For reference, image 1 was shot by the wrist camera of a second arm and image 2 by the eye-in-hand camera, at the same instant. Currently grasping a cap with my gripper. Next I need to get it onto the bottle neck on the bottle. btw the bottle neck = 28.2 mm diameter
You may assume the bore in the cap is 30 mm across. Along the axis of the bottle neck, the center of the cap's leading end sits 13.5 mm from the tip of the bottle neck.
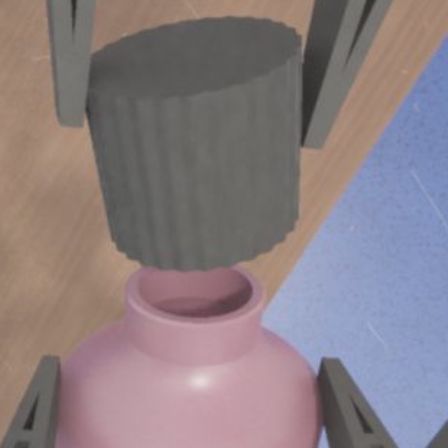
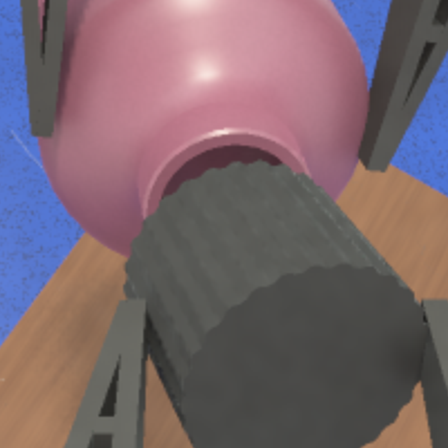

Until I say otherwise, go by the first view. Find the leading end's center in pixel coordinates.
(202, 218)
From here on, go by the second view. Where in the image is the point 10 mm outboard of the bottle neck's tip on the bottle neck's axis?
(239, 243)
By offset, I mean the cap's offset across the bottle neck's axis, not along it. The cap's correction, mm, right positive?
1.8 mm
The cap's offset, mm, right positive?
-1.8 mm
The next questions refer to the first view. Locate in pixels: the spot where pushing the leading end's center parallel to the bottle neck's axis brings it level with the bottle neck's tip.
(198, 281)
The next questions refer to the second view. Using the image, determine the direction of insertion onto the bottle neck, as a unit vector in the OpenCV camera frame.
[-0.14, -0.66, 0.74]
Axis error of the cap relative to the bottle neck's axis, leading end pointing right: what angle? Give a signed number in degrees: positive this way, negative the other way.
-10
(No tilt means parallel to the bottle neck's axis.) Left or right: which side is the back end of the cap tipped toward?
Right
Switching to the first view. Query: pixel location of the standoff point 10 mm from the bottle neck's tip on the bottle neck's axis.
(197, 240)
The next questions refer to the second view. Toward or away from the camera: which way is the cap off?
Away from the camera
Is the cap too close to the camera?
No.
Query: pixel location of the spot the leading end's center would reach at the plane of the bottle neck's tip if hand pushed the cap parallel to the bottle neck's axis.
(221, 220)
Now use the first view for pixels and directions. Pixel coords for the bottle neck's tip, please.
(194, 287)
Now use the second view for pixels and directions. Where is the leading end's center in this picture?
(235, 267)
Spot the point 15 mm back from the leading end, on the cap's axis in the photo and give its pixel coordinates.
(269, 320)
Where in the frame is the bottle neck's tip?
(229, 208)
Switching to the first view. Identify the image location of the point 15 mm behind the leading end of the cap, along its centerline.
(195, 141)
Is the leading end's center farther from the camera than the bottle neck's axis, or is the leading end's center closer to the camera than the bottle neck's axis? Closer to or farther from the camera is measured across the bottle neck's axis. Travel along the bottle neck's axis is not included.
farther
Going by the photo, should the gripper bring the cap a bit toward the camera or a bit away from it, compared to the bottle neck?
A bit toward the camera, 2.4 mm.
